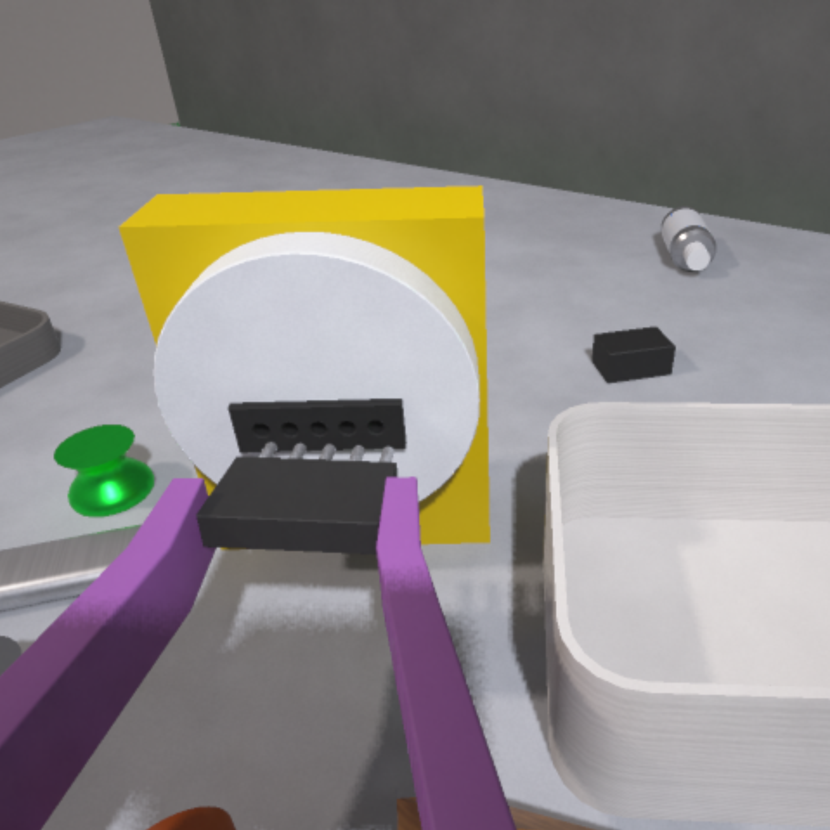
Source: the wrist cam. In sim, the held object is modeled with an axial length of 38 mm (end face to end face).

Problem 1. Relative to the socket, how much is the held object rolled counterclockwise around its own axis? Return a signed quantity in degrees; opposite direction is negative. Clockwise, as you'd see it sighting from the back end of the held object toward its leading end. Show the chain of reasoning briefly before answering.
Across its leading end, its midline runs from (266, 446) to (394, 451)
Matched to the socket, that would run from (266, 448) to (393, 450)
So it's rolled about 2° clockwise
=> -2

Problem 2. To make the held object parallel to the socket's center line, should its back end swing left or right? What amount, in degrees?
Right, 6°

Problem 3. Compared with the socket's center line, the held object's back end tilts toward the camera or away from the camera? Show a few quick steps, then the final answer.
Leading end at (330, 449)
30 mm back along its center line: (298, 515)
If it were straight, that would be at (309, 526)
The difference has a component of 7.2 px toward the camera
At about 3.12 px/mm, that's 7.2 / 3.12 = 2.3 mm
Its back end leans asin(2.3 / 30) = 4° that way, so its leading end points away from the camera
=> Toward
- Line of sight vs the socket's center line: 37°
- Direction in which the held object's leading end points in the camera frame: [0.06, -0.47, 0.88]
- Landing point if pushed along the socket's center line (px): (334, 433)
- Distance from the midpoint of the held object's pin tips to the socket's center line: 4.4 mm
